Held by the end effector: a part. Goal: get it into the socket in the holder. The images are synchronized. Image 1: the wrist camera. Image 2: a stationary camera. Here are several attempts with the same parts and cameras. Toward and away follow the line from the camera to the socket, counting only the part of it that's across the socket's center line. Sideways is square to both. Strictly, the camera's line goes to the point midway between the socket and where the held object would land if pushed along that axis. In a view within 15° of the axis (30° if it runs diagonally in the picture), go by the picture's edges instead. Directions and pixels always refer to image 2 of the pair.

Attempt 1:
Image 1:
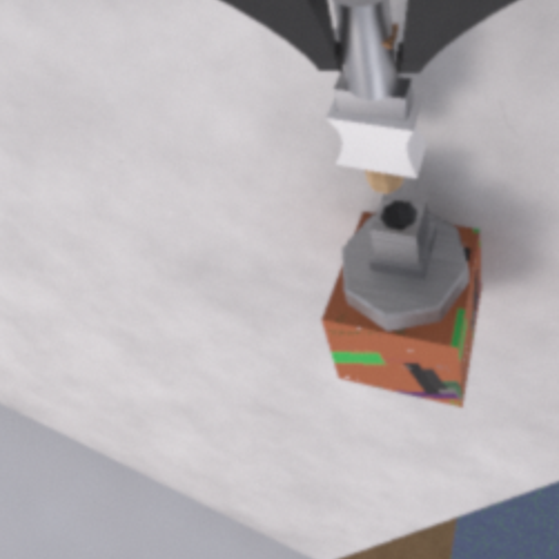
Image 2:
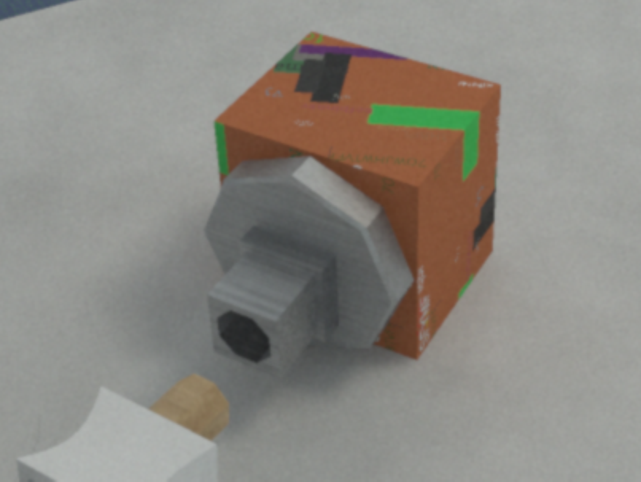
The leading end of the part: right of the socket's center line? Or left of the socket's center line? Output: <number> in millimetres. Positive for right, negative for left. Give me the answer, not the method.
2.4
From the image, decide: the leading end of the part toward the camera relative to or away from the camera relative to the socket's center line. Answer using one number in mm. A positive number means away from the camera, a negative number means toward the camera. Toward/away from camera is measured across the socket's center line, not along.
-1.6
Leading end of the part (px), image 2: x=205, y=400

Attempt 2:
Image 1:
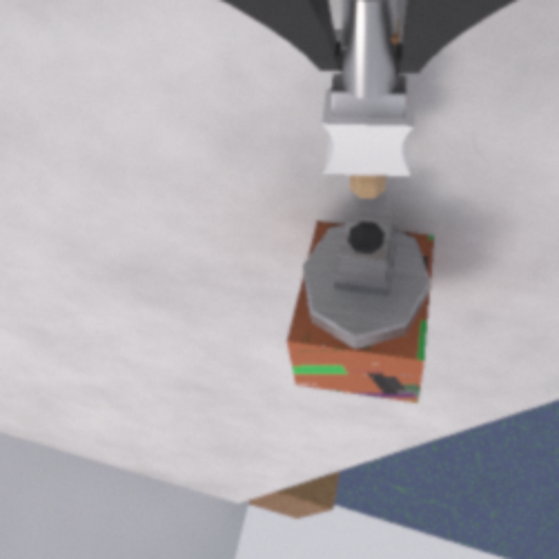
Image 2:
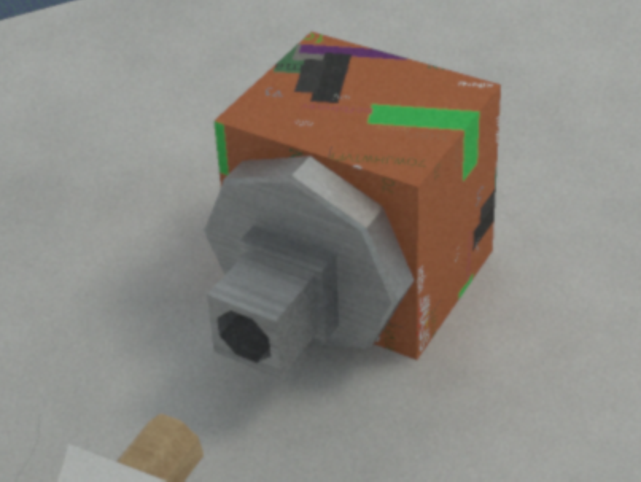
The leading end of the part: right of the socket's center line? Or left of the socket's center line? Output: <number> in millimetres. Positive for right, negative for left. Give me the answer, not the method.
2.8
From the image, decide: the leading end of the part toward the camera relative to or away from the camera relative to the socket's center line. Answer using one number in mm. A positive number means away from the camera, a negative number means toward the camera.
4.3
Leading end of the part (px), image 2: x=177, y=436

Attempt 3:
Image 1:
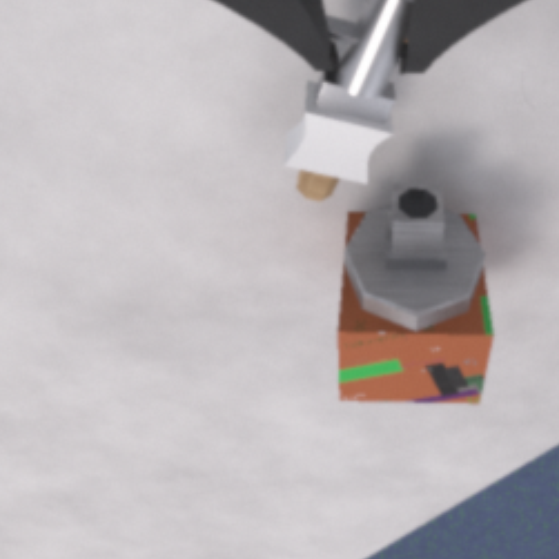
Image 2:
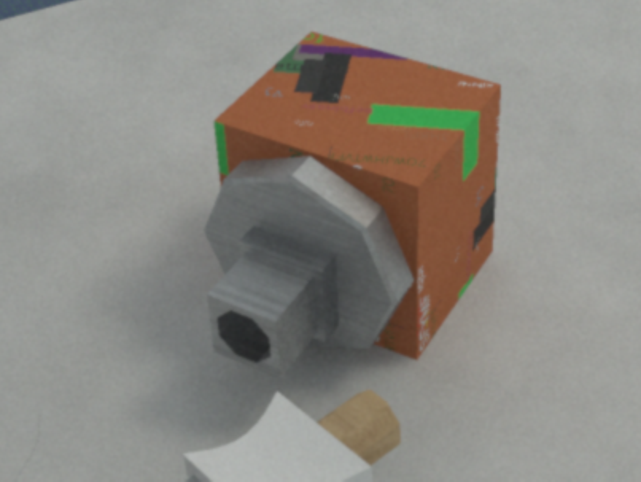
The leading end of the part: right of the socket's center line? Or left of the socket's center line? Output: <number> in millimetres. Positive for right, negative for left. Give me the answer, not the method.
31.4
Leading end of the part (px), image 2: x=380, y=417

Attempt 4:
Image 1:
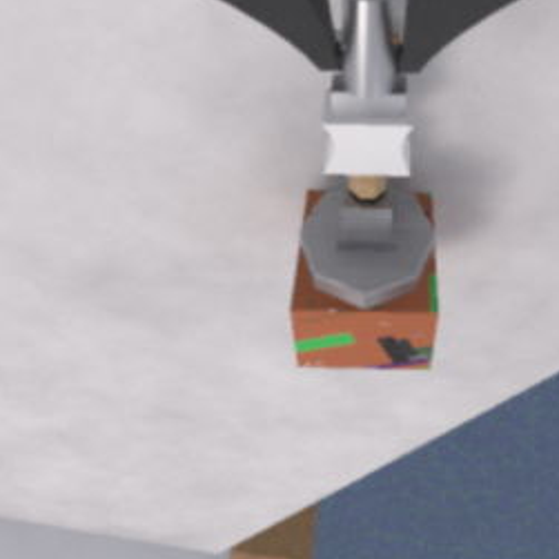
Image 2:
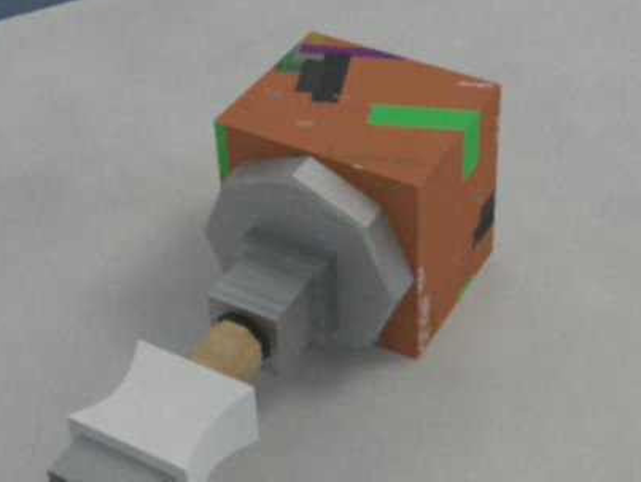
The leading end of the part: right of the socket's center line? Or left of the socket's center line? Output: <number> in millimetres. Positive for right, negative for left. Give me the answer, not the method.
0.0
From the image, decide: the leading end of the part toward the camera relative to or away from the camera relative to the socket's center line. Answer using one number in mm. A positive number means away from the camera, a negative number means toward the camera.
0.0
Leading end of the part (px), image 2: x=237, y=344

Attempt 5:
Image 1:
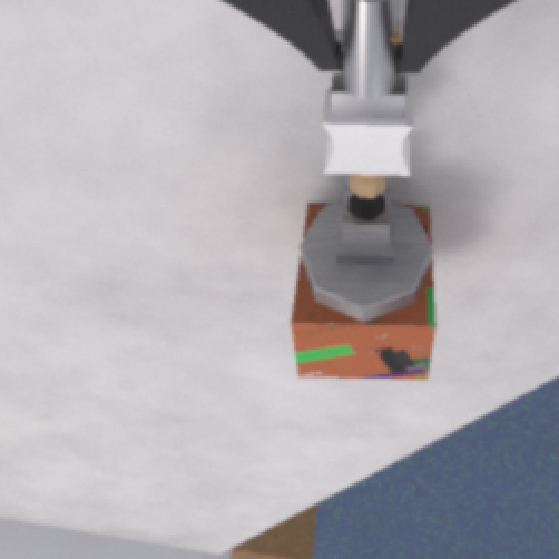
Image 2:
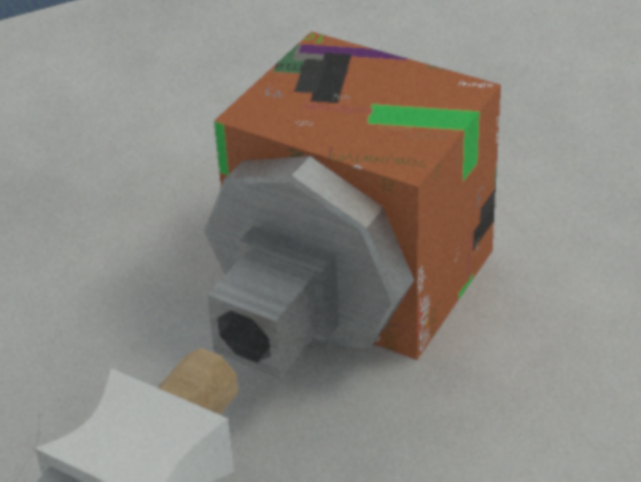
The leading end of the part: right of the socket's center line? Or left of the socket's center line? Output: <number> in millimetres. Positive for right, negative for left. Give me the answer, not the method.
0.0
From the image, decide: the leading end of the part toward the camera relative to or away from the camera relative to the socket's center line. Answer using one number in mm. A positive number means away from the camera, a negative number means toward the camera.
0.4
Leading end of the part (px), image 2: x=213, y=372
